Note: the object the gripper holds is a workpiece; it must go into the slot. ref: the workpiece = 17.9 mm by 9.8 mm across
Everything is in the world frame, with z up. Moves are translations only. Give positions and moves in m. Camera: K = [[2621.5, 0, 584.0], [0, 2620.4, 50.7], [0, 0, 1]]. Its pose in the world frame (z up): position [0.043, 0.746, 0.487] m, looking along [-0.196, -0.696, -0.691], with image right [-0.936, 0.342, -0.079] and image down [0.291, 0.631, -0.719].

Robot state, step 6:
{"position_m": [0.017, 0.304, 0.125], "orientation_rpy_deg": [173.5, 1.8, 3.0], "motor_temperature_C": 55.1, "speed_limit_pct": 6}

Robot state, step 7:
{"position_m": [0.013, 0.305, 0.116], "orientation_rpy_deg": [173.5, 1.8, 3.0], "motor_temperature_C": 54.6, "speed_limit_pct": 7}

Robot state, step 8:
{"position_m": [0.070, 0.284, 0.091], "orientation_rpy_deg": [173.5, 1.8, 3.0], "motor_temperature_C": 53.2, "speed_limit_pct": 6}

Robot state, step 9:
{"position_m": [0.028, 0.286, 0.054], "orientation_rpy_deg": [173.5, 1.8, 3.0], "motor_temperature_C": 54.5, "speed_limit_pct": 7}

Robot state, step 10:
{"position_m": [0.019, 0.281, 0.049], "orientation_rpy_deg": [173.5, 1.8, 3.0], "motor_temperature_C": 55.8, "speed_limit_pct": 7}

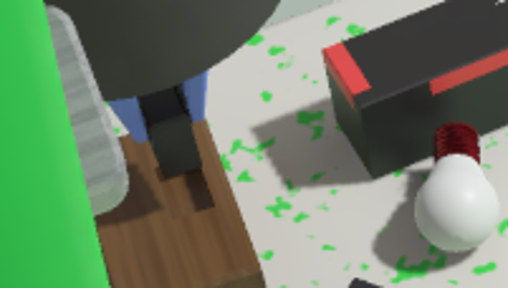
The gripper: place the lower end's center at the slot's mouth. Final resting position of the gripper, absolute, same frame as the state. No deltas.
[0.019, 0.281, 0.035]
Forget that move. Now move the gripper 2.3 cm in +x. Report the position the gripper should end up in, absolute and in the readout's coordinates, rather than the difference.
[0.042, 0.281, 0.049]
